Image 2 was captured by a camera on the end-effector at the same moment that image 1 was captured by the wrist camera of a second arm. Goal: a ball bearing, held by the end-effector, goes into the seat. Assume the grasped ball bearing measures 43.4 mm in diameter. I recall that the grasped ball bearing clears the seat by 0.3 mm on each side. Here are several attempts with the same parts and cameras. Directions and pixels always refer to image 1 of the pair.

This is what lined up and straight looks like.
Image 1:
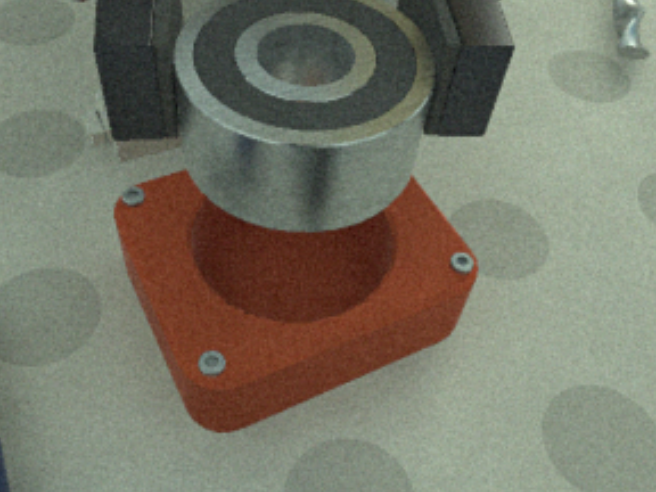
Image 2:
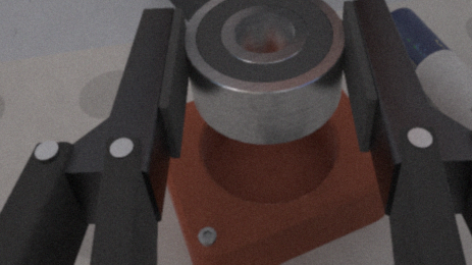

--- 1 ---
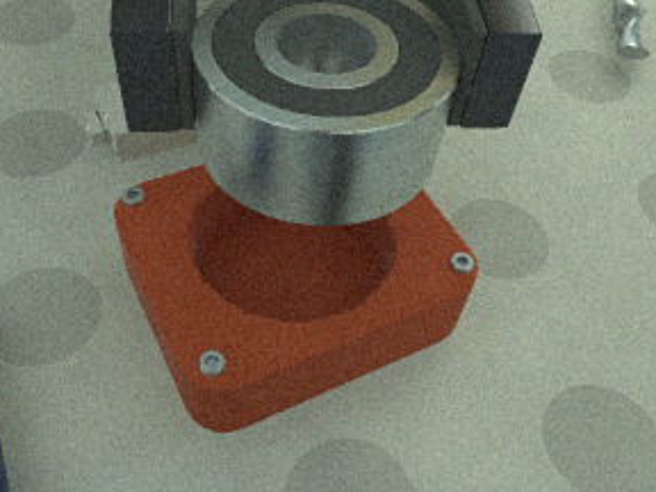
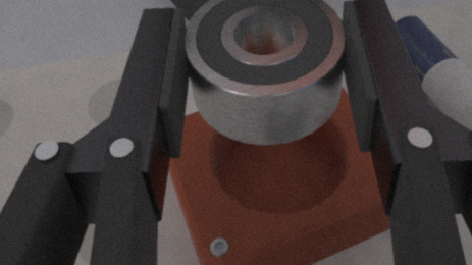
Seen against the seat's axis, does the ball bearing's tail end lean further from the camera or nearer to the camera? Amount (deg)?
2 deg further

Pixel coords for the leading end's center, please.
(318, 136)

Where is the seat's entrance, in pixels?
(293, 232)

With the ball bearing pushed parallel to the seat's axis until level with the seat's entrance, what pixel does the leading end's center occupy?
(308, 239)

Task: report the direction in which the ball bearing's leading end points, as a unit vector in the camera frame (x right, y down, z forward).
[-0.06, 0.63, 0.77]

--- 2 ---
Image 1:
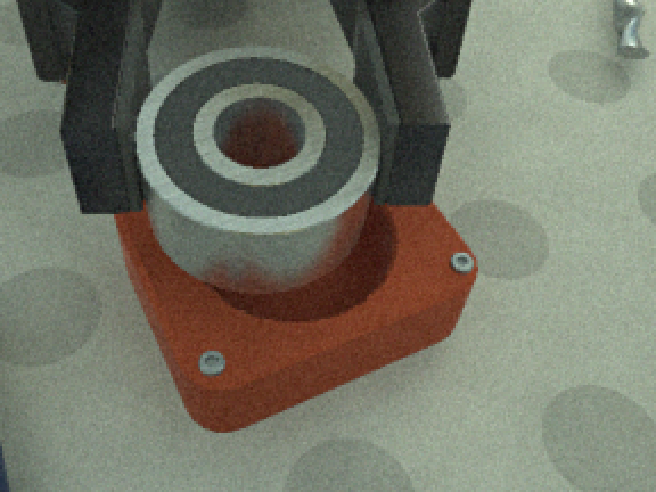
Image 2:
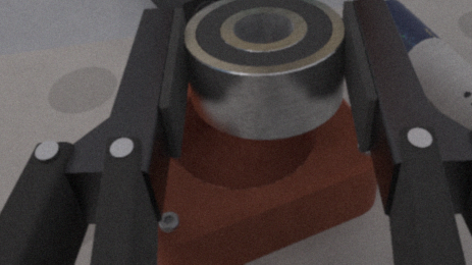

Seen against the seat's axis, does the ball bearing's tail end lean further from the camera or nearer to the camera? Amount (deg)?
6 deg nearer

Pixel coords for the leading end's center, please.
(258, 198)

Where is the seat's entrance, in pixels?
(293, 232)

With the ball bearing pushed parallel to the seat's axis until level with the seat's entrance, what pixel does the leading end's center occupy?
(257, 239)

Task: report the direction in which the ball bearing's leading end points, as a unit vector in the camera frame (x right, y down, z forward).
[-0.08, 0.52, 0.85]

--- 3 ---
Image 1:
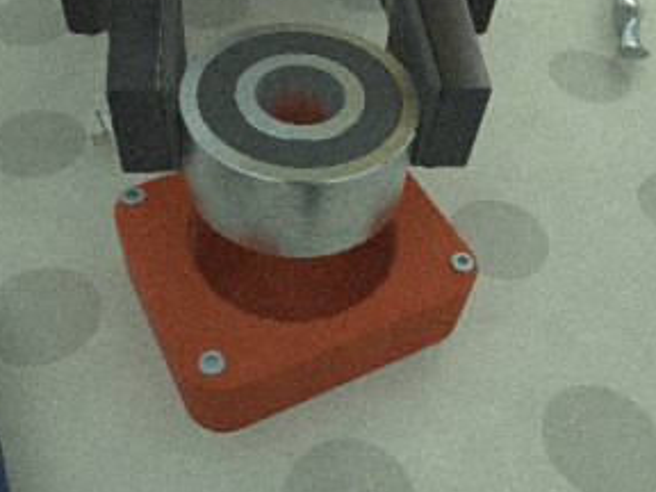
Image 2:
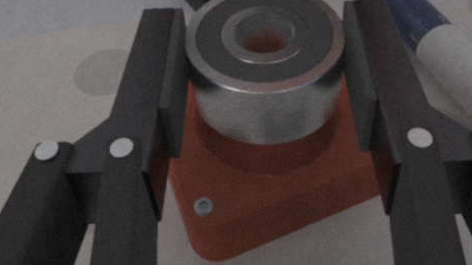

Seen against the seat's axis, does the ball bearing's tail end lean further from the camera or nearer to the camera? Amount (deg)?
0 deg

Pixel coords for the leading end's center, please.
(295, 171)

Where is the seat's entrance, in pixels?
(293, 232)

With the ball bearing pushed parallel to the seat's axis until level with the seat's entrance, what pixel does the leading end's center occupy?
(291, 223)

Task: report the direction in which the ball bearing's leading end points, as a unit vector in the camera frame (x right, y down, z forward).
[-0.07, 0.61, 0.79]
